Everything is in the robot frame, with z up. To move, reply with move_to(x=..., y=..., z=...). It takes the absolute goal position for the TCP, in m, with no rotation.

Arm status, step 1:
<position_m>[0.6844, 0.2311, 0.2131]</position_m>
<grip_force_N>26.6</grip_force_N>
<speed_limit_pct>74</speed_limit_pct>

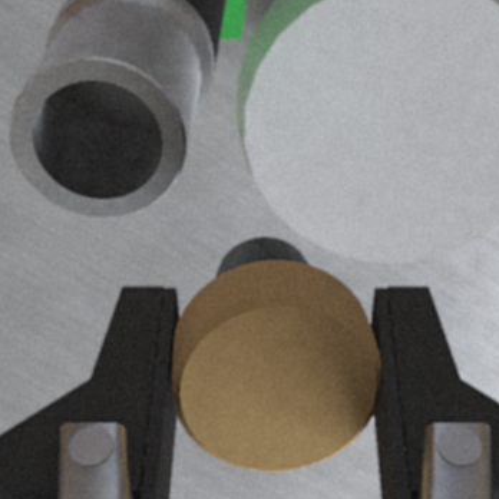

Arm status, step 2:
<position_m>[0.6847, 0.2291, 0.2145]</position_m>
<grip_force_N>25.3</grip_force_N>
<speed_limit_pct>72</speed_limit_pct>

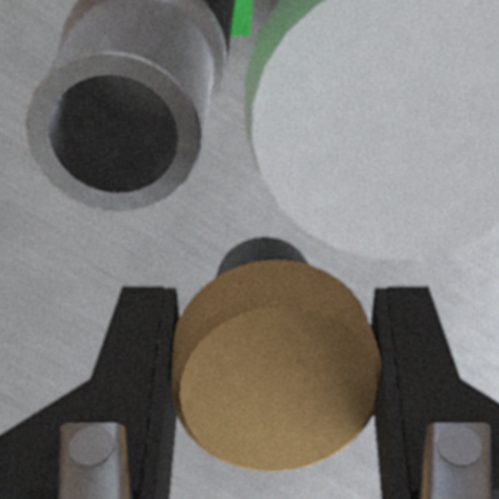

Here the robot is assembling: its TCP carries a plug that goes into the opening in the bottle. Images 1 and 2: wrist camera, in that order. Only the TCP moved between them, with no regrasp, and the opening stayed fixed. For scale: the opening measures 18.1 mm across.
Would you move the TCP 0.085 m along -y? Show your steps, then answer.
Now at [0.6847, 0.2291, 0.2145]
Move by [0.0000, -0.0850, 0.0000]
x: 0.6847 + 0.0000 = 0.6847
y: 0.2291 - 0.0850 = 0.1441
z: 0.2145 + 0.0000 = 0.2145
So: move_to(x=0.6847, y=0.1441, z=0.2145)
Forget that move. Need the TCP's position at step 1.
[0.6844, 0.2311, 0.2131]
